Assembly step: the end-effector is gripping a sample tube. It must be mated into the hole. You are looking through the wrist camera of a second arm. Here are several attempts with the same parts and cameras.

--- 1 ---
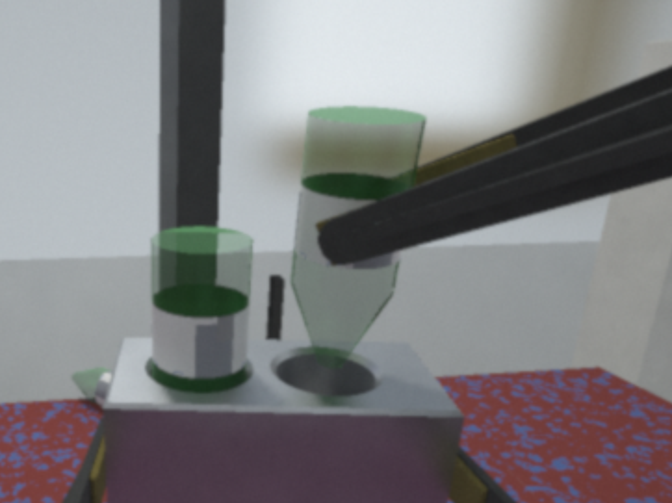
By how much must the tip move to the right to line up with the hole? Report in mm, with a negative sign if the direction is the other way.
-0.8
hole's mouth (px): [325, 369]
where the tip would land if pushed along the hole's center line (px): [329, 365]
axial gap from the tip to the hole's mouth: 0.9 mm

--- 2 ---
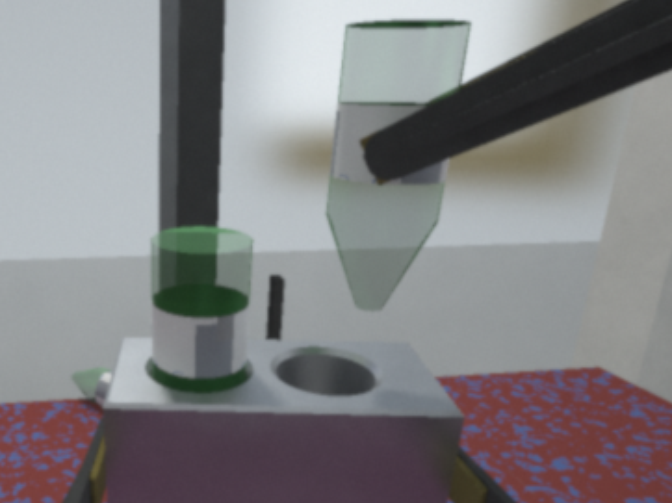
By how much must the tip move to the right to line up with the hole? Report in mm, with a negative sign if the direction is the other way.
-8.1
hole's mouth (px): [325, 369]
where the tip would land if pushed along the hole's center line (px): [359, 375]
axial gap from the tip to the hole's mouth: 17.9 mm

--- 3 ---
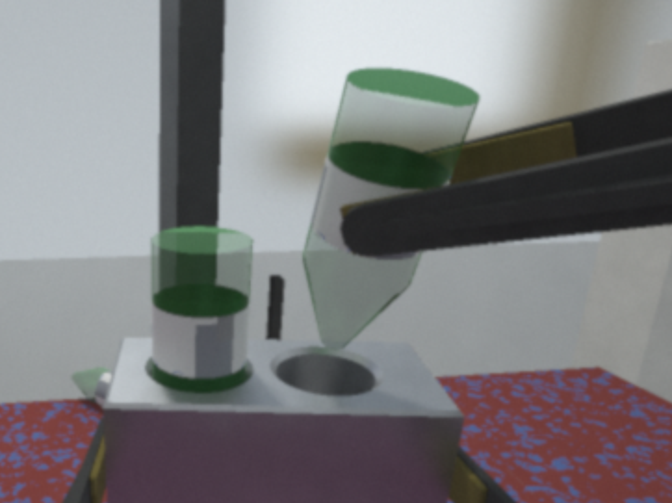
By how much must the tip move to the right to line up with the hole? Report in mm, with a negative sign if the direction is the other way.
-1.0
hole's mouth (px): [325, 369]
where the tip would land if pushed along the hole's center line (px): [329, 374]
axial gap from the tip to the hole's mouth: 8.9 mm

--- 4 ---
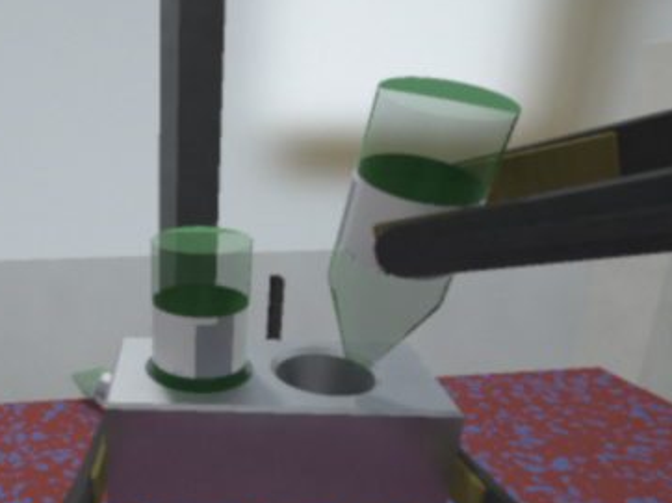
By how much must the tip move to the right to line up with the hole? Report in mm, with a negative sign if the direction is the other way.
-7.2
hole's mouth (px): [325, 369]
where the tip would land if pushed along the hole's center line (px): [354, 389]
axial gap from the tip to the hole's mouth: 7.4 mm

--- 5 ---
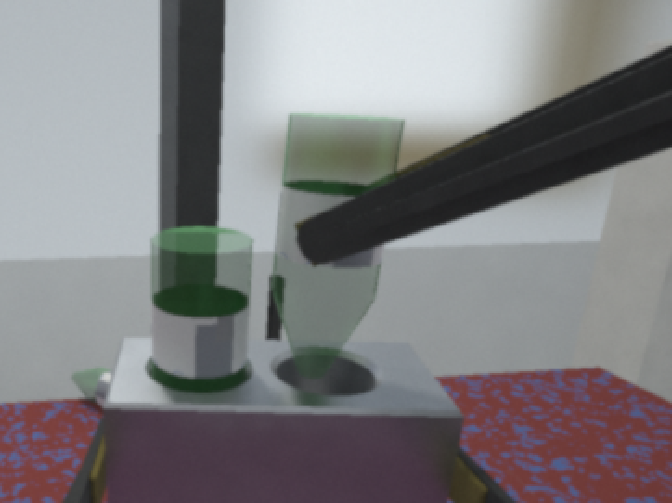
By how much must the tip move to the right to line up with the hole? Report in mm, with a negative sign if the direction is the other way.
3.4
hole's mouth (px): [325, 369]
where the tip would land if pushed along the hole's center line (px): [310, 374]
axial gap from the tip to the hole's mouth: 0.3 mm

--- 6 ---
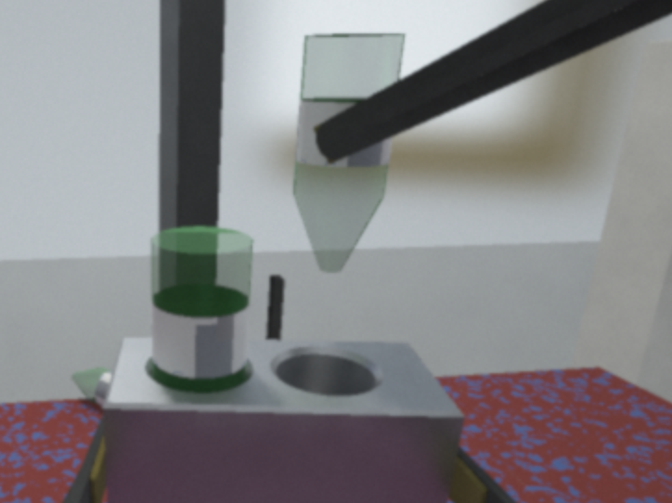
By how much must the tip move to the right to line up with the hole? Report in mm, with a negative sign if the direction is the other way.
1.5
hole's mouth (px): [325, 369]
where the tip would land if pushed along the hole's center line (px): [324, 325]
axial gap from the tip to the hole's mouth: 17.0 mm

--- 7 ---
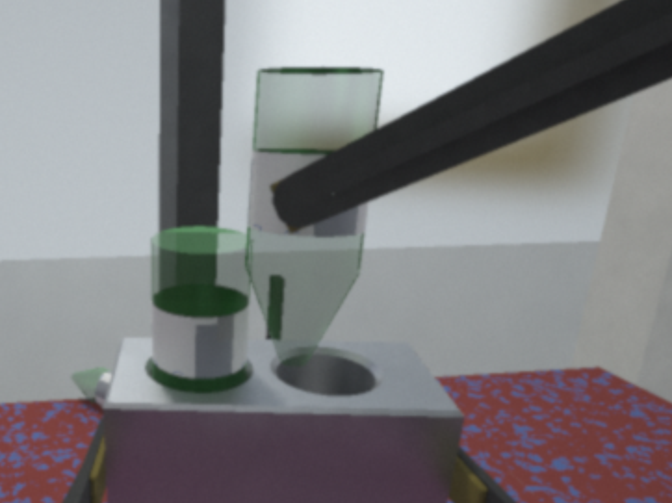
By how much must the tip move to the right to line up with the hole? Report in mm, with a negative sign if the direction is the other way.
7.6
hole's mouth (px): [325, 369]
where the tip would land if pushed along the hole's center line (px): [289, 399]
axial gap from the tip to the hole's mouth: 9.7 mm

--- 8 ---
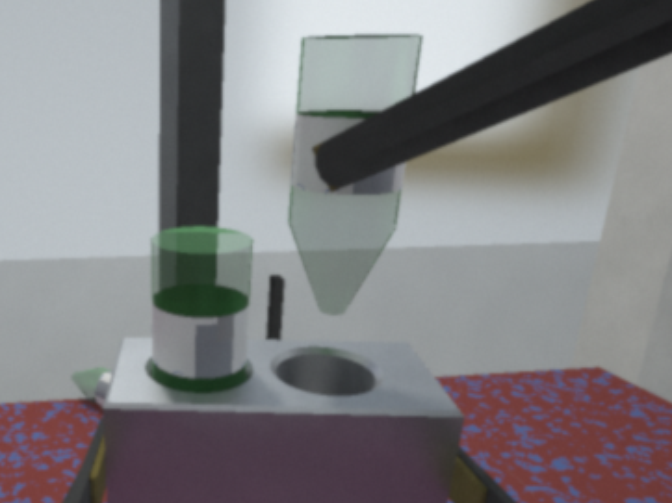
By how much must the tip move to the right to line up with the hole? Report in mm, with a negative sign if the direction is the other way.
0.0
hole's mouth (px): [325, 369]
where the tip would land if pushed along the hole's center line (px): [325, 369]
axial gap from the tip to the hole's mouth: 15.8 mm
